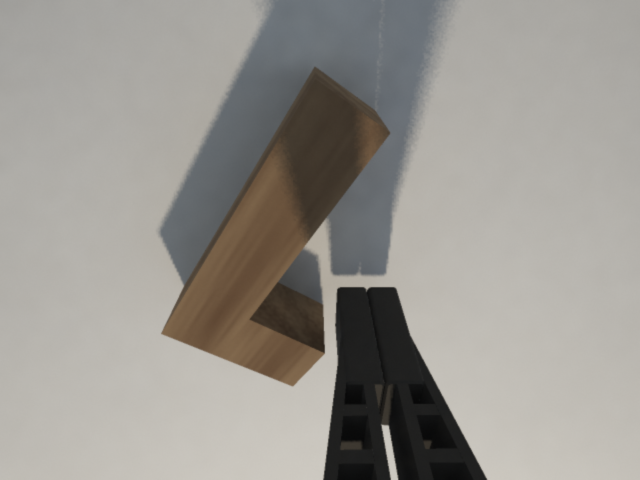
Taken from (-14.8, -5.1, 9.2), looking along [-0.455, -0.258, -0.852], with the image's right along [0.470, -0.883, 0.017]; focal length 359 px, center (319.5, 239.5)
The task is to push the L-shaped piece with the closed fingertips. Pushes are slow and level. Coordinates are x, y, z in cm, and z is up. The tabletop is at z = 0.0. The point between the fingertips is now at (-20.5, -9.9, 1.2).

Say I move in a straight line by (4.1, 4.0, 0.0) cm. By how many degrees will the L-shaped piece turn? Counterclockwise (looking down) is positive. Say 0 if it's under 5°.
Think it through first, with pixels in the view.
The push goes from (364, 307) to (305, 116).
In the view, it goes mostly up.
The center of mass is at (266, 256).
The push's line passes right of the center of mass.
Pushing up, right of the center of mass, turns it counterclockwise.
Answer: 25

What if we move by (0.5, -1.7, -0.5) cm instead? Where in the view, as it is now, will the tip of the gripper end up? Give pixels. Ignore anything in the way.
(415, 304)

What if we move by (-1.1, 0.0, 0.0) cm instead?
(346, 330)
